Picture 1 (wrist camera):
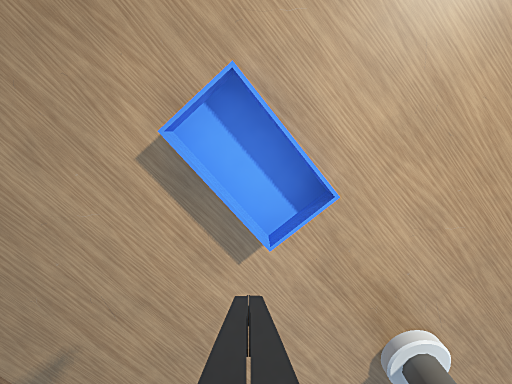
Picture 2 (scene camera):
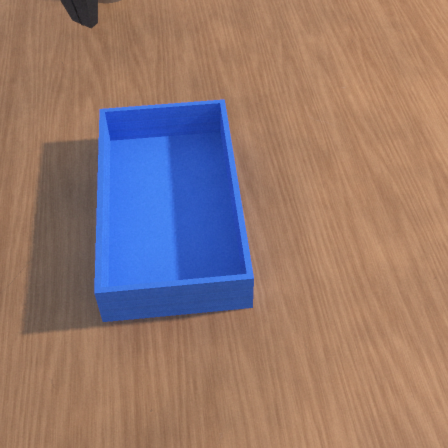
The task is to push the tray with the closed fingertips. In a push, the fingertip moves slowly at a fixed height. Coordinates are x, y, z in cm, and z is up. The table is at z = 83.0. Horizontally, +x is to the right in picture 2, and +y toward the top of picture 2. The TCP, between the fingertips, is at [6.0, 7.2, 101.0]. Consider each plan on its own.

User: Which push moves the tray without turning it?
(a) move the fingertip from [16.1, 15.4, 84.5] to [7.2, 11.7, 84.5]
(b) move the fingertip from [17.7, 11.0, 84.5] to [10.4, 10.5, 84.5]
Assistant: (b)
